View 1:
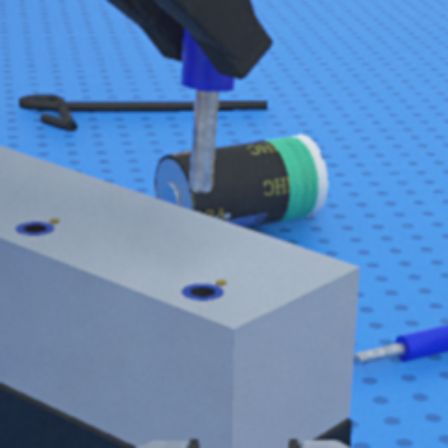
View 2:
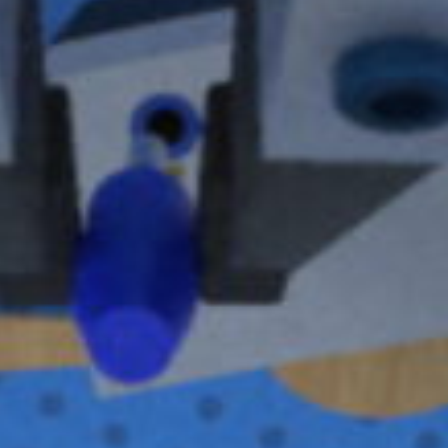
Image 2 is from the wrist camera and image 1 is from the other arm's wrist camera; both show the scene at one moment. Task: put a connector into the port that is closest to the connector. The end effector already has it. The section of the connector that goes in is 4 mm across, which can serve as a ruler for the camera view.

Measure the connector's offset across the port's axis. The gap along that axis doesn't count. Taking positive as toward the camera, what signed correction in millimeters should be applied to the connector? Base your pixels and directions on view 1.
-1.8 mm
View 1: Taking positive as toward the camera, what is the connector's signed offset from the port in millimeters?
+1.8 mm
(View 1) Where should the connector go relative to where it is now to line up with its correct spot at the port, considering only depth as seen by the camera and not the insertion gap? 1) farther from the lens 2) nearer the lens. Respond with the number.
1
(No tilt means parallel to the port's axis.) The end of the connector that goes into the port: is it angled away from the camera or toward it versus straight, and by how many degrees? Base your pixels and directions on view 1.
Toward the camera, 4°
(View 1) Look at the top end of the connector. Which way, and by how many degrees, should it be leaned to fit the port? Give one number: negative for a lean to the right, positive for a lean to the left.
+4°
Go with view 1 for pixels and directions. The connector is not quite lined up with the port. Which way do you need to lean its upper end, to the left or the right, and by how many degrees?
To the left, 4°
